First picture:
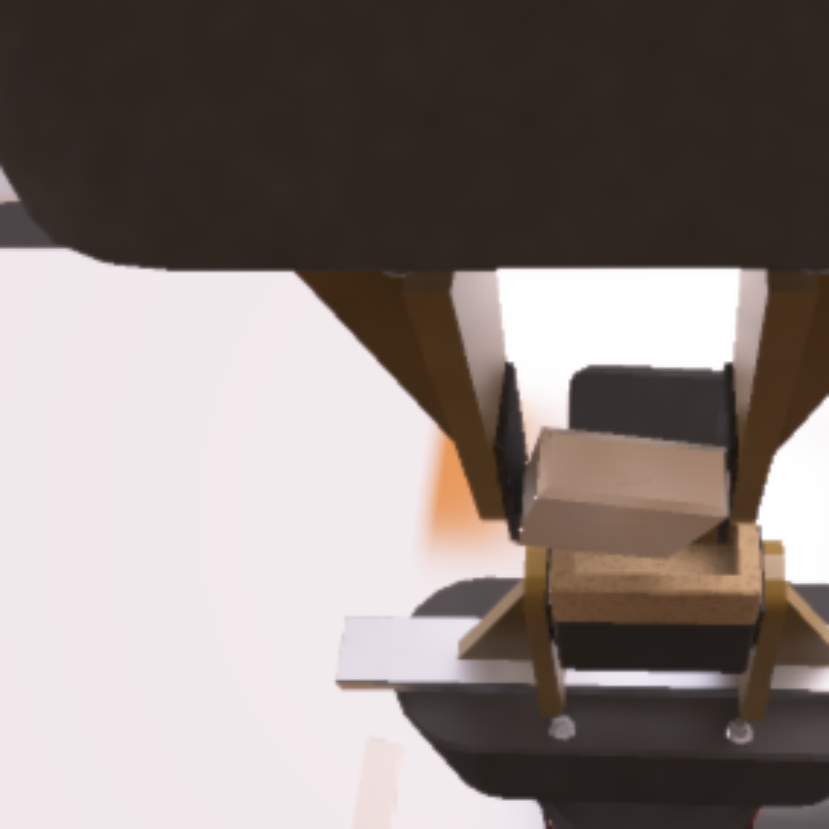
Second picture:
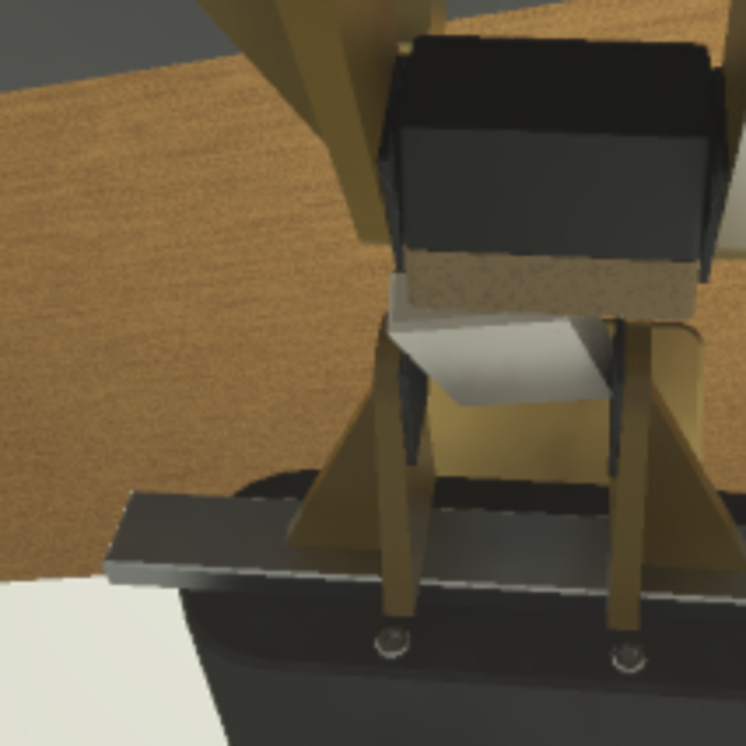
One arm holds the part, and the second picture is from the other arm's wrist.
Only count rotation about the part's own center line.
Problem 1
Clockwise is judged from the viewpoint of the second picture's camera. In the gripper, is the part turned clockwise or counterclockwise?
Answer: Counterclockwise
